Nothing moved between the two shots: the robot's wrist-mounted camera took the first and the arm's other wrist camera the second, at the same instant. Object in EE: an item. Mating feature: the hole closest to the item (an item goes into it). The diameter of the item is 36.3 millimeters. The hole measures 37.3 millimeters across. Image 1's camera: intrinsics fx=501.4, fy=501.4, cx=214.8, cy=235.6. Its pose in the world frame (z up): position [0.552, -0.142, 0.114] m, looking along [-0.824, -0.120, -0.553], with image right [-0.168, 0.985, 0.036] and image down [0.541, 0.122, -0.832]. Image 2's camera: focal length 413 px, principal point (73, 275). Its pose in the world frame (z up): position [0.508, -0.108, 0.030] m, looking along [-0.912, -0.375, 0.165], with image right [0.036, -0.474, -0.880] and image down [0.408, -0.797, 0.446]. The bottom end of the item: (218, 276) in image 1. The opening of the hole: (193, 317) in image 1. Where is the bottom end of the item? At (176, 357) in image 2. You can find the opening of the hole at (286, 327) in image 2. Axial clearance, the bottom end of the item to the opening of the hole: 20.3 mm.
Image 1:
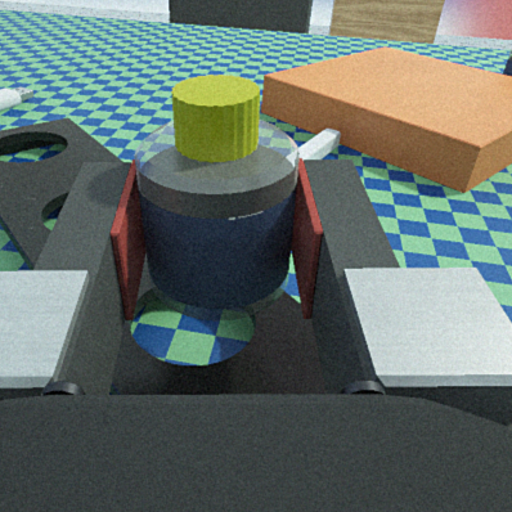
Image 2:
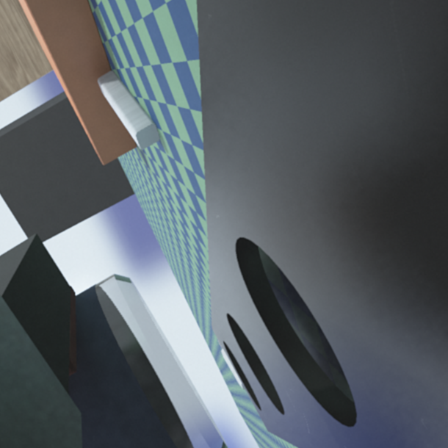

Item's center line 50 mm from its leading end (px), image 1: (215, 91)
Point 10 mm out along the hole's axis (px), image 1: (193, 291)
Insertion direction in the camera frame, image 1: [-0.04, 0.83, 0.55]
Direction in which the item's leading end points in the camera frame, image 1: [0.02, 0.81, 0.59]
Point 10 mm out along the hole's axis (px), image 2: (235, 349)
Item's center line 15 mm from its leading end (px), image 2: (102, 396)
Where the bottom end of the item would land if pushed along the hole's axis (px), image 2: (287, 306)
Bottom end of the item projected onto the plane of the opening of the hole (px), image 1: (216, 332)
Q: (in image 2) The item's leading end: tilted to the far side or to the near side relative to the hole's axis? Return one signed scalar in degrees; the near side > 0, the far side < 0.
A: -0.8
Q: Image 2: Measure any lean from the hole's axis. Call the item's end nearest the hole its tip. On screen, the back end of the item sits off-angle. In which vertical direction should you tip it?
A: Up
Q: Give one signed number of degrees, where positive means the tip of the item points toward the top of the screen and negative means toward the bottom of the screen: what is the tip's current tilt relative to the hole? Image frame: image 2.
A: 3.9
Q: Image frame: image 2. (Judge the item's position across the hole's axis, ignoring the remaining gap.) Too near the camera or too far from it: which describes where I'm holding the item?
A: Too near the camera.
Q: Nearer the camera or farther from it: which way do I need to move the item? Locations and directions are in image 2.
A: Farther from it.
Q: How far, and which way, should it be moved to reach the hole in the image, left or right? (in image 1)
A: 6.9 mm left
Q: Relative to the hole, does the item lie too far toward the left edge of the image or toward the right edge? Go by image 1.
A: It lies too far toward the right edge.
